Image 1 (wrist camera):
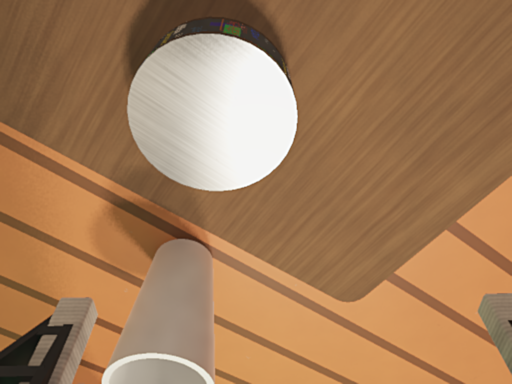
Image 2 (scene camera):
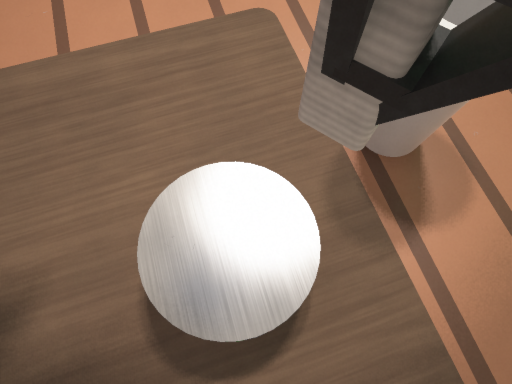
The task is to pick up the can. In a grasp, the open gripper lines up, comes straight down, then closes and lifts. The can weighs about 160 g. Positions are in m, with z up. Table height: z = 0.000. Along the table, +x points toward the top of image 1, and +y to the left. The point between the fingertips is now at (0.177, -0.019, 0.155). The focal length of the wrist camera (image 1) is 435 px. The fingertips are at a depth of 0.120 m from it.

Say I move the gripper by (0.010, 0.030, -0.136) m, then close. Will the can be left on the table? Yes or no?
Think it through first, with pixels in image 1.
Open fingertips: (113, 91) and (315, 89)
Their height above the table: 0.019 m
Way in: clear.
The fingers overlap it by 0.016 m from their tips.
Width at the pads: 0.083 m
Once gripped, the pads press on it about 10° from head-on.
Weight: about 160 g
Center of mass: (215, 106), 0.010 m horizontally from the middle of where it's gripped
The pads can hold that.
Answer: No
